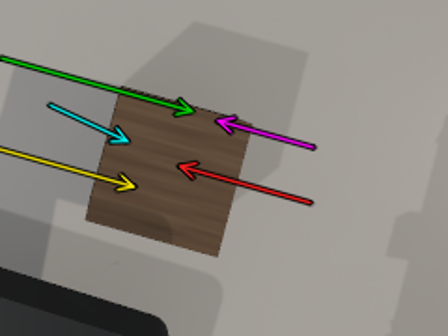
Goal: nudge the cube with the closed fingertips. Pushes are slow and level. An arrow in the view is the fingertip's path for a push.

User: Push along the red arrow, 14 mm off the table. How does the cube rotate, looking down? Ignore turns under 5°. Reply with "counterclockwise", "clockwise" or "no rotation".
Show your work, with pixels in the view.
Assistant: The push goes from (310, 202) to (180, 166).
In the view, it goes mostly left.
The center of mass is at (164, 163).
The push's line passes through the center of mass.
Pushing left, through the center of mass, slides it with almost no turn.
Answer: no rotation
